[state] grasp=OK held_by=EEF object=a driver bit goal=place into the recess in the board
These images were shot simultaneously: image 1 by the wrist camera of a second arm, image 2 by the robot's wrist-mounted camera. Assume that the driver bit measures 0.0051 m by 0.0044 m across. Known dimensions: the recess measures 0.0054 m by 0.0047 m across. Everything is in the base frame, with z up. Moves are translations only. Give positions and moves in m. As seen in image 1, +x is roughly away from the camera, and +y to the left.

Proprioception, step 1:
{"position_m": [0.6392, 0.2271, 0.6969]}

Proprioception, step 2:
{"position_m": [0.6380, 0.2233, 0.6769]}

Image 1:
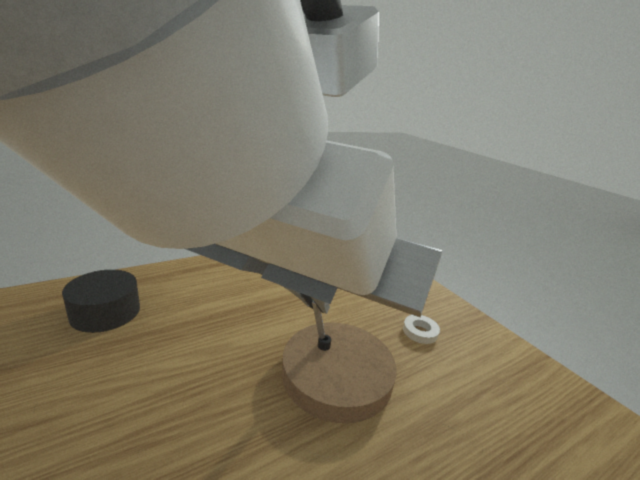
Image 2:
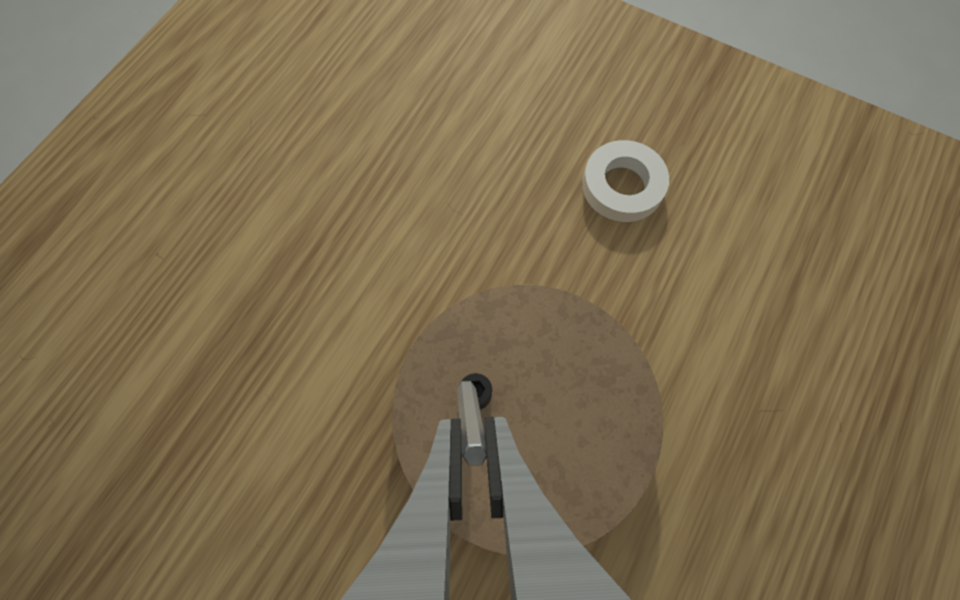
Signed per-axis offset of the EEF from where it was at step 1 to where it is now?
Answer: [-0.0012, -0.0038, -0.0200]
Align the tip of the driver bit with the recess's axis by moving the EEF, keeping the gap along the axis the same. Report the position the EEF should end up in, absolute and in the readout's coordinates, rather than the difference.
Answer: [0.6368, 0.2211, 0.6769]
